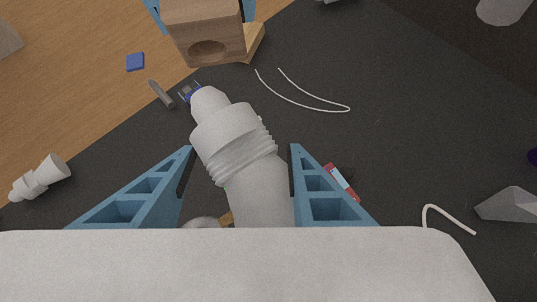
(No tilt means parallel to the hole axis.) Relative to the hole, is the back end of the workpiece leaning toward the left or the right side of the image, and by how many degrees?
Toward the right side, 24 degrees
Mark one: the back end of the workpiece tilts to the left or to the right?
right
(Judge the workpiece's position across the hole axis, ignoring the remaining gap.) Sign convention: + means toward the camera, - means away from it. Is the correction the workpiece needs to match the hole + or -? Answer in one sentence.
The correction is -.
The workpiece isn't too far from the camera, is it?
No, it isn't.
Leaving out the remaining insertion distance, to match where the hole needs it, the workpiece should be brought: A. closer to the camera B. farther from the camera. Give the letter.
B
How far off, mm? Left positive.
5.2 mm
